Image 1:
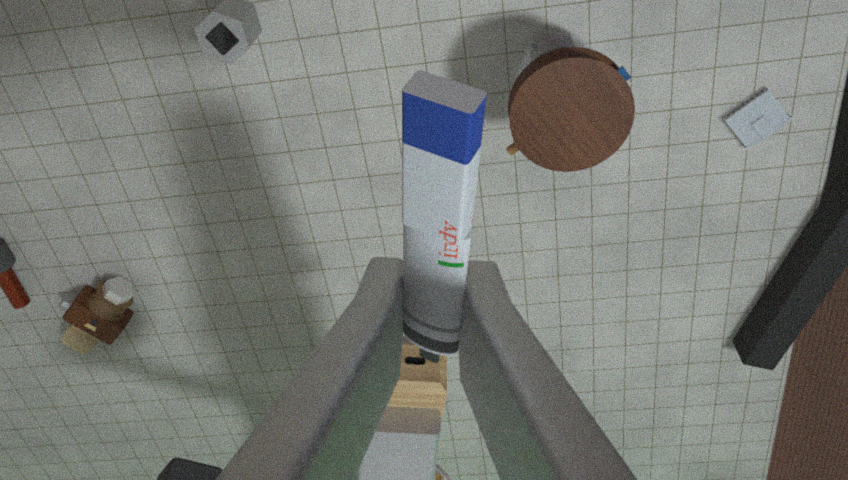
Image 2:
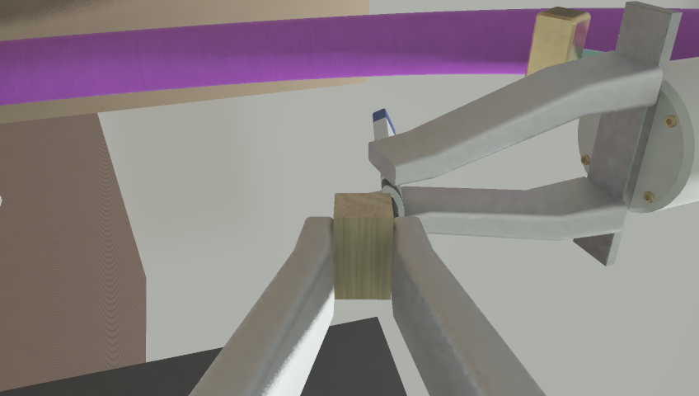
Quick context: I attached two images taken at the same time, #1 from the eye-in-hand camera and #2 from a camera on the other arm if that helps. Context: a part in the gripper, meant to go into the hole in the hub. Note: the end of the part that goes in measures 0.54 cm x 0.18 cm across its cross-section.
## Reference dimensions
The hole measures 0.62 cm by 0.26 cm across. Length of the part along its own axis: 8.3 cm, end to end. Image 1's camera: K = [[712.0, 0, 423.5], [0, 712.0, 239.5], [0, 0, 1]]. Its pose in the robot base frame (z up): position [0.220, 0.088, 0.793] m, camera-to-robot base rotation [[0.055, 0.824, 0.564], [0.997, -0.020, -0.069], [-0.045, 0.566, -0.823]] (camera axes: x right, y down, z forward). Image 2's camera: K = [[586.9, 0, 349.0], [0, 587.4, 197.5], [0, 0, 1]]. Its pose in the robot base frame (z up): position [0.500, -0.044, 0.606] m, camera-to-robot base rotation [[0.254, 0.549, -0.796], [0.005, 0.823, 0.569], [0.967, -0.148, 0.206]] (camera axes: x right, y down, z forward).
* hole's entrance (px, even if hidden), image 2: (360, 241)
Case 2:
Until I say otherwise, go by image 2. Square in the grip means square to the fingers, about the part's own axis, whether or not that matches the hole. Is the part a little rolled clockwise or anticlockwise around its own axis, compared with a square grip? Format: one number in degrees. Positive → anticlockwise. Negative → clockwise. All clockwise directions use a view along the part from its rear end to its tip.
-24.9
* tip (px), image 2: (394, 214)
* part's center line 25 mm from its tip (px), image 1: (432, 299)
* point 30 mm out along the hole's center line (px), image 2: (359, 197)
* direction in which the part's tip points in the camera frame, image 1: [-0.02, 0.65, 0.76]
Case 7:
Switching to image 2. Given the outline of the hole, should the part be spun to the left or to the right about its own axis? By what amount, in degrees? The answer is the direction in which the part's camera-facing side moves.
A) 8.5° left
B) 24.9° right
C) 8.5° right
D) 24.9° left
B
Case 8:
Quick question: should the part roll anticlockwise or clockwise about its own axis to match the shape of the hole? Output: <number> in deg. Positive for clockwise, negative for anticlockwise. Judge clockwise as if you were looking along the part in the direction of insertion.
-24.9
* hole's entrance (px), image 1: (415, 360)
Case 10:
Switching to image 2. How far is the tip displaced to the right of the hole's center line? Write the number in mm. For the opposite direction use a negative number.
+11.8
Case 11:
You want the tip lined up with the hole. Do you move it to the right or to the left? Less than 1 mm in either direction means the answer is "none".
left
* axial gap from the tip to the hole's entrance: 22.4 mm
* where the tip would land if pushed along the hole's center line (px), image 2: (399, 250)
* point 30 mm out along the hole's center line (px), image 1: (420, 300)
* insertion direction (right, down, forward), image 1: [-0.06, 0.65, 0.76]
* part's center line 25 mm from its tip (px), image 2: (390, 180)
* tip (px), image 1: (429, 357)
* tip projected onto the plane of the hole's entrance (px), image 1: (423, 399)
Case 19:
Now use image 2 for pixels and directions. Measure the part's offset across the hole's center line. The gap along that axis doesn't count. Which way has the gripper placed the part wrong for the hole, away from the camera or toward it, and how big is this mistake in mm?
Away from the camera, 3.9 mm.
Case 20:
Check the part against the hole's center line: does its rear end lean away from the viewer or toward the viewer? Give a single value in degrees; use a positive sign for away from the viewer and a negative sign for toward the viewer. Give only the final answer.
-2.0
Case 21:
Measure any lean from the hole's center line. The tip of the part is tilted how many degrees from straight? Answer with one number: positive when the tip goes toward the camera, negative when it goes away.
-2.0°
